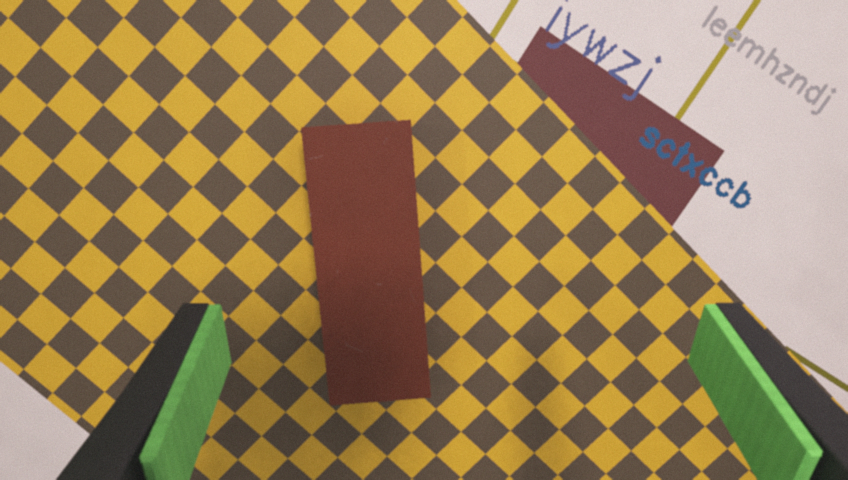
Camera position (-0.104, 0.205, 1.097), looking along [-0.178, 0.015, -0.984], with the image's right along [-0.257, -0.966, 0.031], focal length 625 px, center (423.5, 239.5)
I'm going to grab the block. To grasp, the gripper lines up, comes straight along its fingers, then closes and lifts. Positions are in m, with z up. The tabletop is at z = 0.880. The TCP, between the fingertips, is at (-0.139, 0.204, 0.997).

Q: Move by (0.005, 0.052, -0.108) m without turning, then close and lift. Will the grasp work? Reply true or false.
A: false
